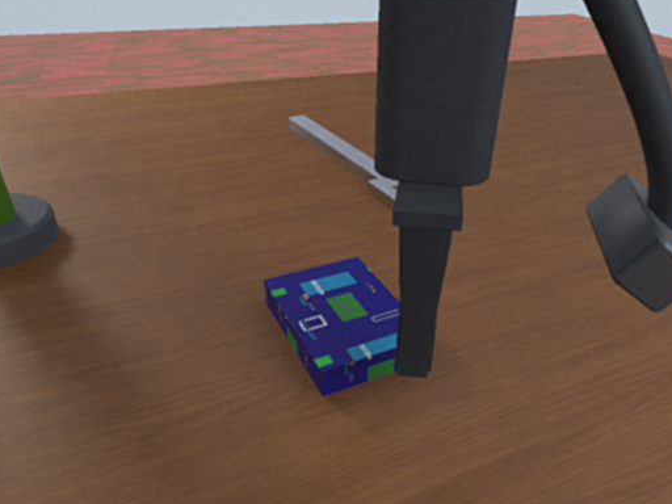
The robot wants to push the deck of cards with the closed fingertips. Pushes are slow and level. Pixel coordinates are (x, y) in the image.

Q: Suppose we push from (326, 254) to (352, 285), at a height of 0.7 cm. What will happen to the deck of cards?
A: It slides, and turns clockwise by about 15° (seen from above).
